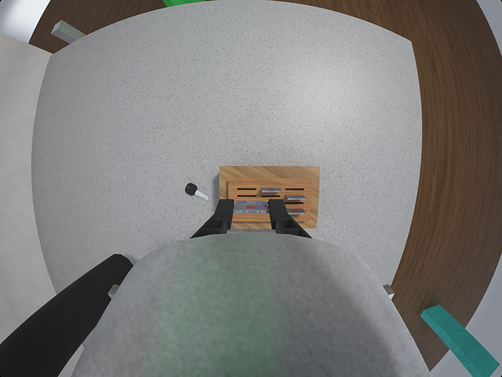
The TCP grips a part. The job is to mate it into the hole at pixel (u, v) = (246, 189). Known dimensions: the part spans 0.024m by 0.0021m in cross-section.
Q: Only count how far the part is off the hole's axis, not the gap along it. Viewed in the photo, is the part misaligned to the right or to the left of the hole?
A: Right
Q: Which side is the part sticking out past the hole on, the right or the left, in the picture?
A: right
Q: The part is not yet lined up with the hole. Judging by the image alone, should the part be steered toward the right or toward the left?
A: Toward the left
